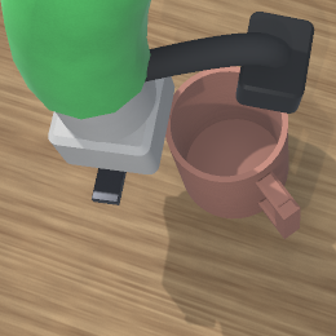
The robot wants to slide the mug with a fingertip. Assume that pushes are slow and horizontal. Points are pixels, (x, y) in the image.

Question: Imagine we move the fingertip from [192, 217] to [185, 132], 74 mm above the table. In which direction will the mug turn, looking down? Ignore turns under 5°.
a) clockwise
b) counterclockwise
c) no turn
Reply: a

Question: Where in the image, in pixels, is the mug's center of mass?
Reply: [237, 156]
